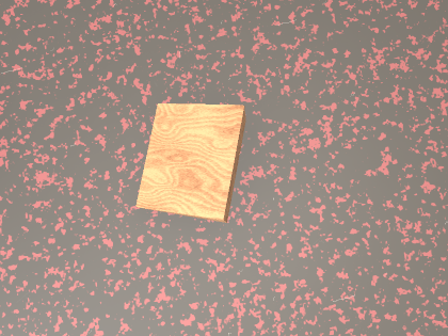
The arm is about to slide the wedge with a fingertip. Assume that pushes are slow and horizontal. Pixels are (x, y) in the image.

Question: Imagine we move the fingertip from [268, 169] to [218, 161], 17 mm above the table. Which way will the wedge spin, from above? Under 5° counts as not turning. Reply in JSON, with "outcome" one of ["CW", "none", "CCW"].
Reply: {"outcome": "none"}

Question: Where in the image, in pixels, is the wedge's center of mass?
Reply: [201, 161]

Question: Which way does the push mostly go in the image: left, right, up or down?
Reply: left
